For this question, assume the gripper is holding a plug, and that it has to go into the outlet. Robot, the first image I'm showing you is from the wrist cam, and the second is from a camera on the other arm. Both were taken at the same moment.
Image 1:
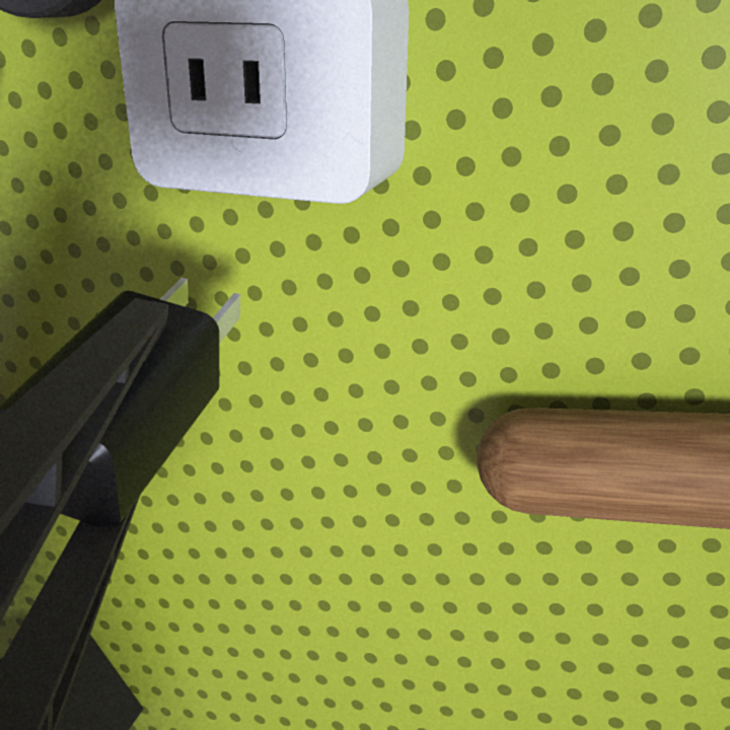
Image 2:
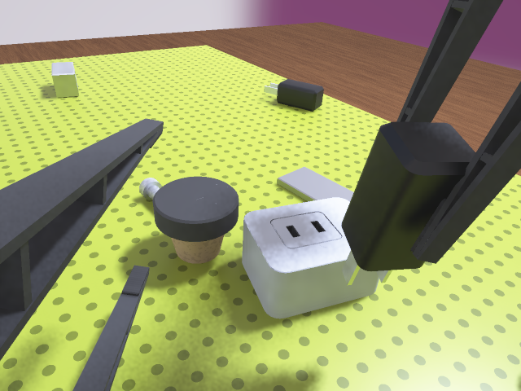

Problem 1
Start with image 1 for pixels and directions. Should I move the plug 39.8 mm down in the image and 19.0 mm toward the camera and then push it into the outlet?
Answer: Not yet. That move goes the wrong way. Swing the plug's tail end 10.5 deg up in the image and 4.4 deg toward the camera, pivoting on its tip. Turn it 10.0 deg counterclockwise, as seen from its tail end. Shift the plug 39.8 mm up in the image and 19.0 mm toward the camera. Then slide it straight in.
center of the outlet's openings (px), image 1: (224, 81)
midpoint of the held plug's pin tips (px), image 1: (211, 296)
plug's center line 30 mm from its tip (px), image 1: (140, 376)
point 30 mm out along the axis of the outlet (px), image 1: (143, 95)
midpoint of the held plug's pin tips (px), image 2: (363, 277)
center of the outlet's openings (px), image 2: (305, 228)
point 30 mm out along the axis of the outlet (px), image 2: (314, 171)
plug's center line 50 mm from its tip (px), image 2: (420, 167)
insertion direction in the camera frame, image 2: [-0.05, 0.84, 0.54]
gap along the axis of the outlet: 11.4 mm
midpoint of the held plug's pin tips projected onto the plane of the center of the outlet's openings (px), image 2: (357, 299)
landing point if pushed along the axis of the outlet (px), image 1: (235, 280)
